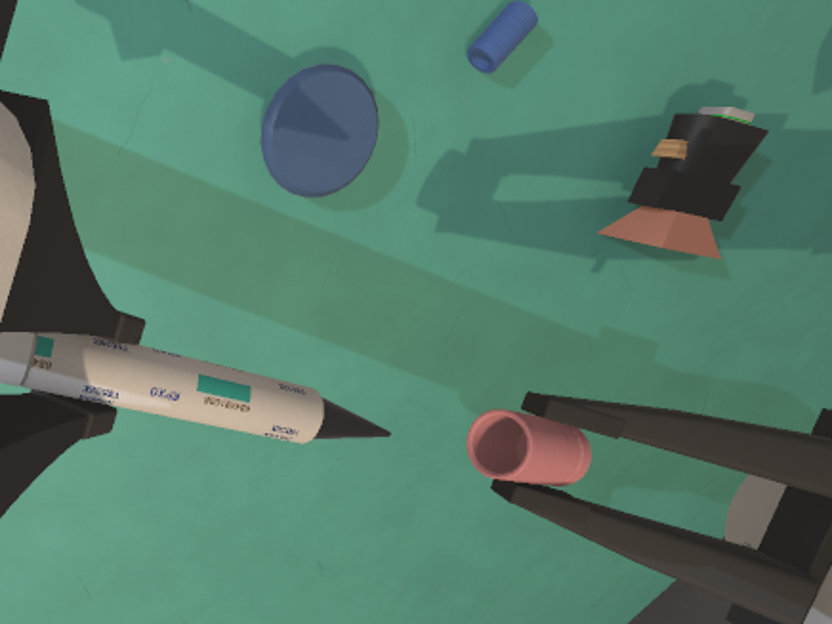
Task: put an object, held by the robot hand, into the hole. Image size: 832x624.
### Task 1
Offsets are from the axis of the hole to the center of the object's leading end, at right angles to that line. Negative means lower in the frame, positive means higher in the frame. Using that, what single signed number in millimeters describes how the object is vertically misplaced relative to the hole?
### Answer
-2 mm
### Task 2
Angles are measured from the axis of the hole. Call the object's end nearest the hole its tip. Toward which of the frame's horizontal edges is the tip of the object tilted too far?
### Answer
Toward the bottom edge
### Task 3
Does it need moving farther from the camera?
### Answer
Yes.
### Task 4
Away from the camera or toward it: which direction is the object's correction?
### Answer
Away from the camera.
